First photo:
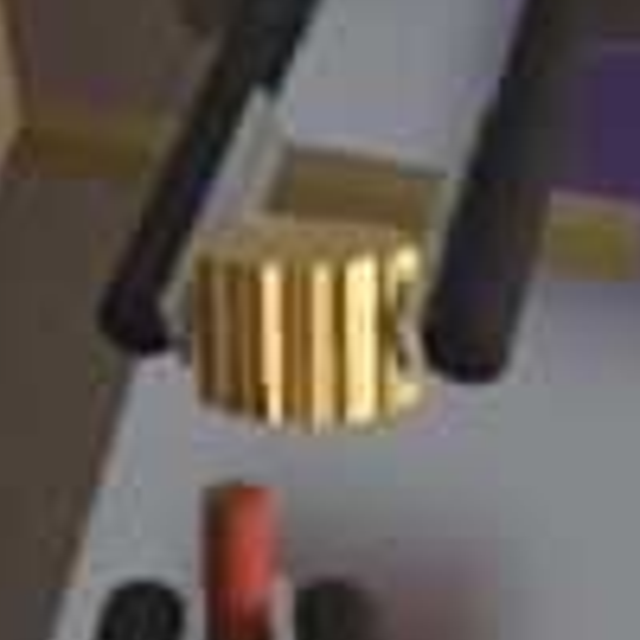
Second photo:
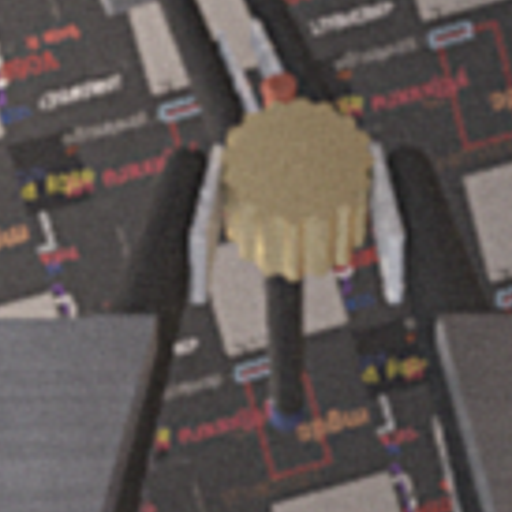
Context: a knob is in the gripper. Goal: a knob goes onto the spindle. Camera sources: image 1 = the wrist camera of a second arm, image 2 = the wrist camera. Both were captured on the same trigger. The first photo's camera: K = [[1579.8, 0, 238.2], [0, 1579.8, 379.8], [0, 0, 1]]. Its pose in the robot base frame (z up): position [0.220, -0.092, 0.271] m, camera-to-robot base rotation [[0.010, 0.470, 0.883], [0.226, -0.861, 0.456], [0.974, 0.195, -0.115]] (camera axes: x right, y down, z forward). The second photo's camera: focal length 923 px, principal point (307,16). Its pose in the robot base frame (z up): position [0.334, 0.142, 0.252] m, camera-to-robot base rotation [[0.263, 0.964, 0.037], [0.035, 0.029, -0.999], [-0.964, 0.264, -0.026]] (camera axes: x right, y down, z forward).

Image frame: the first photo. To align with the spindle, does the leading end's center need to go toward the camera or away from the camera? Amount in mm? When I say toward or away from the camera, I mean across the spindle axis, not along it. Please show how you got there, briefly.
The first photo: leading end at (306,388), spindle at (233,491)
The second photo: leading end at (297,216), spindle at (279,82)
Let g be the gap along the axis, d the offset away from the first photo's camera, and s the offset to the right in the first photo
s ≈ 7.4 mm
In the first photo it looks 10.9 mm out along the axis: 0.93 g + 0.37 d - 0.01 s = 10.9
In the second photo it looks -22.7 mm out along the axis: 0.66 g - 0.71 d - 0.24 s = -22.7
Solving: g = 0.1 mm, d = 29.5 mm
=> 29.5 mm toward

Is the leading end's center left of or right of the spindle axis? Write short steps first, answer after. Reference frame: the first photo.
Leading end at (306,388), spindle at (233,491)
Gap along the axis ≈ 0.1 mm
Pushed straight on, it lands at (306,390)
Its miss has a component of 74.5 px right
Scale that way ≈ 10.01 px/mm
Offset = 74.5 / 10.01 = 7.4 mm
=> Right

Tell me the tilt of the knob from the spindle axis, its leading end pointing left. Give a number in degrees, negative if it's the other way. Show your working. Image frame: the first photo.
Leading end at (306,388)
10 mm back along its center line: (305,299)
If it were straight, that would be at (305,299)
The difference has a component of 0.0 px left
At about 9.37 px/mm, that's 0.0 / 9.37 = 0.0 mm
Its back end leans asin(0.0 / 10) = 0° that way
=> 0
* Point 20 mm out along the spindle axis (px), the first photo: (227,277)
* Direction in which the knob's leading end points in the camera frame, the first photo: [0.03, 0.95, 0.30]
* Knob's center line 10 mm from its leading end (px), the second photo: (297,181)
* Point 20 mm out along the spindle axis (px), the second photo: (278,8)
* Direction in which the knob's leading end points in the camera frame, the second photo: [-0.01, 0.71, 0.70]
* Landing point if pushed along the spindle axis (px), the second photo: (297,216)

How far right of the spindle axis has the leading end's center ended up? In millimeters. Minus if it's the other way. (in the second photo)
2.9

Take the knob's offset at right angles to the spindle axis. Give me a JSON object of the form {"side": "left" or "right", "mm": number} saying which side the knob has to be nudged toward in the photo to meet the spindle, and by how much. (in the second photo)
{"side": "left", "mm": 2.9}
